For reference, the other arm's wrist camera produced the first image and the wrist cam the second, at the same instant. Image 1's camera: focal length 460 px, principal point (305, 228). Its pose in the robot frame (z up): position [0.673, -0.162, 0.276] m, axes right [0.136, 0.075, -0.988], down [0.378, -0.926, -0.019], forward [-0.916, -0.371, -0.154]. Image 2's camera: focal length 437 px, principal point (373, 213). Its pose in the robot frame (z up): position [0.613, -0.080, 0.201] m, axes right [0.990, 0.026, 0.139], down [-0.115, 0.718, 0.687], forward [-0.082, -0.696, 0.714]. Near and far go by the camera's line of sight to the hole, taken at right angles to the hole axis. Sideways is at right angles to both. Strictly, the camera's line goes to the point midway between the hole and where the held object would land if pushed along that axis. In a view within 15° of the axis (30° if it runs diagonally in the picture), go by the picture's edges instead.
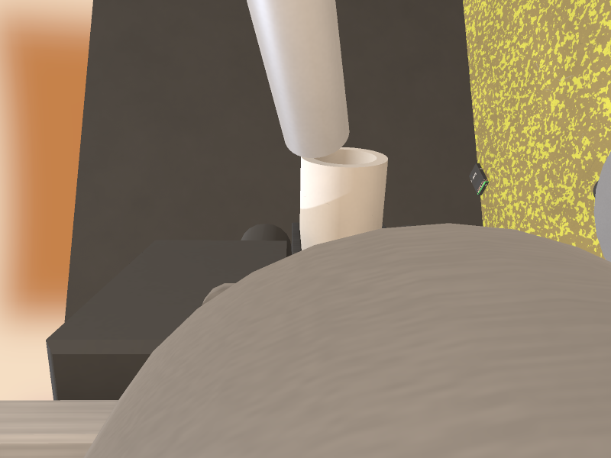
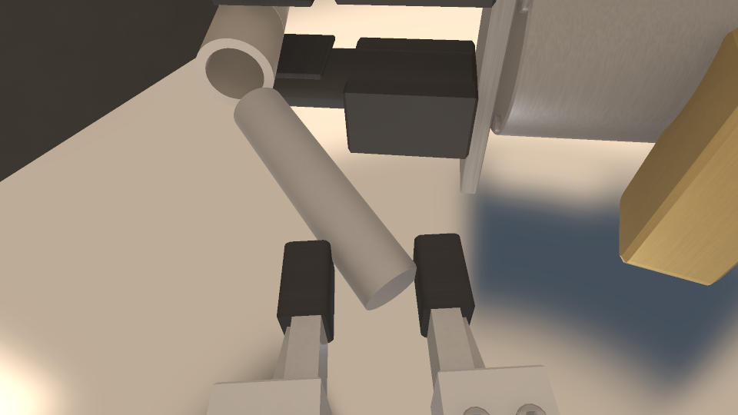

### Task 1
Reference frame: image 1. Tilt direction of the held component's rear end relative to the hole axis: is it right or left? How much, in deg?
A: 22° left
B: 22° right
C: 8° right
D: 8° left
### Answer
D
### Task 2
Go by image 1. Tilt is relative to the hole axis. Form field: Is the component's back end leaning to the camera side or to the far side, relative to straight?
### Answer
The back end leans 34° to the camera side.
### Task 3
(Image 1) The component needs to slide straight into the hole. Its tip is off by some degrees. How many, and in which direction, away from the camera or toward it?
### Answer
34 degrees, away from the camera.
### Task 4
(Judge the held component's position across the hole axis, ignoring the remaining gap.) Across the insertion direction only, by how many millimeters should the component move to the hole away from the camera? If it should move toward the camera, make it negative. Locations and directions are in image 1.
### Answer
+6.0 mm
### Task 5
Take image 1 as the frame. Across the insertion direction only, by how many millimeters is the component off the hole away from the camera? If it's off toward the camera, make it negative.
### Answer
-6.0 mm
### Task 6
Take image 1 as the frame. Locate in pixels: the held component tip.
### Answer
(316, 133)
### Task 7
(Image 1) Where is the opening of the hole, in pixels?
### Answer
(344, 156)
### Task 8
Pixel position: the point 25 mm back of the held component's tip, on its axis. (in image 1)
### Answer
(296, 24)
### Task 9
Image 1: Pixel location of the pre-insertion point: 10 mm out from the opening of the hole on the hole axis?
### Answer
(346, 111)
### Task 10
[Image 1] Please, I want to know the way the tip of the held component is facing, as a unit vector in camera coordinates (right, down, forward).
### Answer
[0.16, 0.56, 0.82]
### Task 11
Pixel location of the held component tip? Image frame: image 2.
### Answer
(258, 109)
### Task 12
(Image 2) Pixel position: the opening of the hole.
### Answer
(235, 74)
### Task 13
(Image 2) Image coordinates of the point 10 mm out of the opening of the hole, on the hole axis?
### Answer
(228, 97)
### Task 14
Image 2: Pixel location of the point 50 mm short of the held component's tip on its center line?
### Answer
(367, 255)
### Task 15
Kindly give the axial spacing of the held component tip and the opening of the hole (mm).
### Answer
6.1 mm
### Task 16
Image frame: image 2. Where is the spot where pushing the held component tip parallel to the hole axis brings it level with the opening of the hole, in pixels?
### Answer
(261, 96)
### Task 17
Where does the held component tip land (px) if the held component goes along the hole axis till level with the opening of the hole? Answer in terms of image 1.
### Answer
(315, 161)
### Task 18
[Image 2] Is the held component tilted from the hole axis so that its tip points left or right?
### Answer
left
